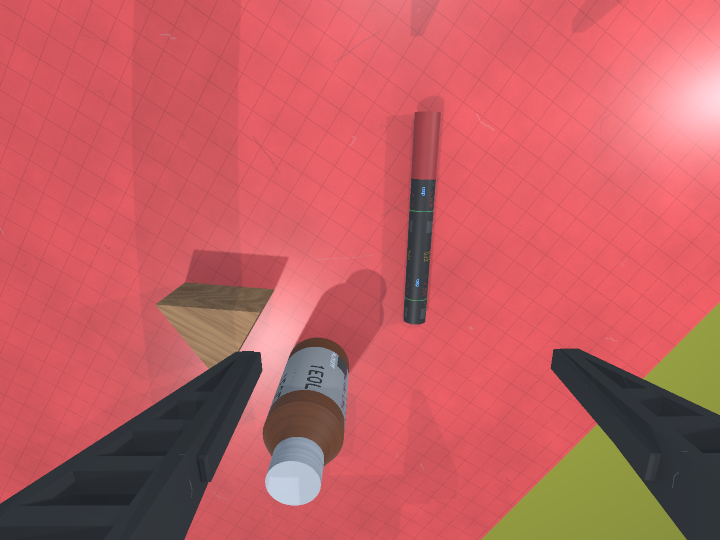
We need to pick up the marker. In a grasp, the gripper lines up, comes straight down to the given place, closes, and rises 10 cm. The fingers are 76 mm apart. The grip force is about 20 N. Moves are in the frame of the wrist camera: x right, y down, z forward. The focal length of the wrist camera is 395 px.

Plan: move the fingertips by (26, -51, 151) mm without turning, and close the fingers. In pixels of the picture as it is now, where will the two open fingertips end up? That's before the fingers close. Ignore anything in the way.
(359, 227) and (478, 225)

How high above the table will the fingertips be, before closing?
20 mm

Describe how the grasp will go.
The fingers miss it, and close on air.

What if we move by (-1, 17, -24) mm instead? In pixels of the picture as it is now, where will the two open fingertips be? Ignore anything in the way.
(227, 470) and (605, 468)

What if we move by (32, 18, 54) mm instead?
(375, 375) and (565, 373)

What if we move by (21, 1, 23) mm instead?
(343, 348) and (580, 346)

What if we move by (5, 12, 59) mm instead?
(308, 357) and (493, 356)
